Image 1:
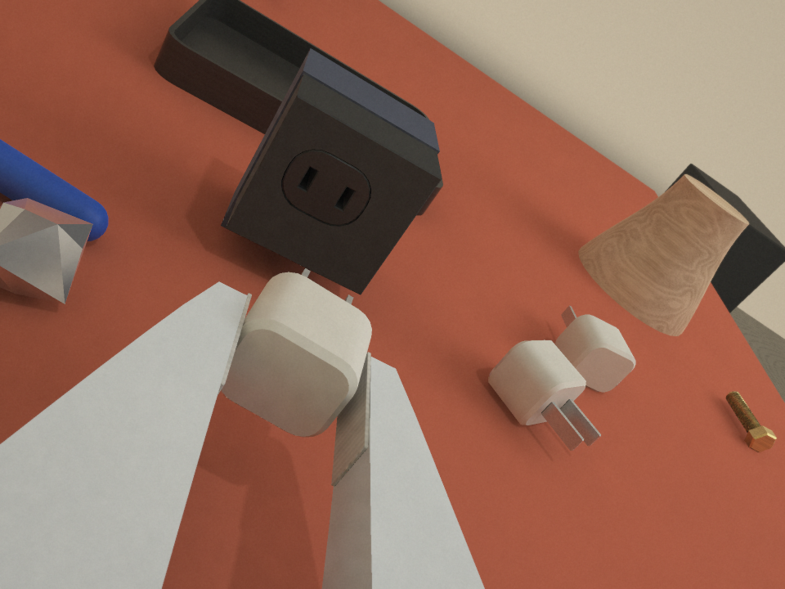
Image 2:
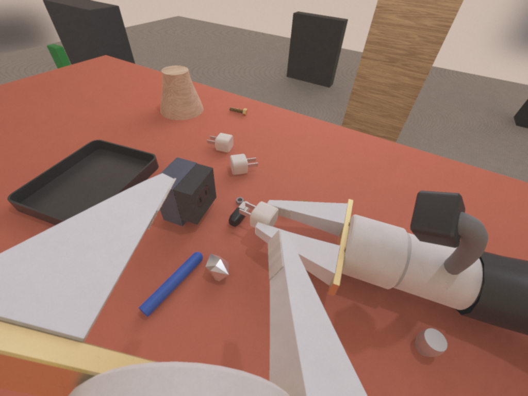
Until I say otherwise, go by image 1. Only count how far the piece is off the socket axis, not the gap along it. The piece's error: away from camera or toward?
Away from the camera.

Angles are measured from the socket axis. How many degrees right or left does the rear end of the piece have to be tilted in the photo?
8° right.

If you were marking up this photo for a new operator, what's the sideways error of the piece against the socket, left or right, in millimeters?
Right, 3.0 mm

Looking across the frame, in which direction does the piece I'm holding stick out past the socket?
To the right.

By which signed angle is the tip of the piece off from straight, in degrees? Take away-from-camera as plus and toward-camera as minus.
+3°
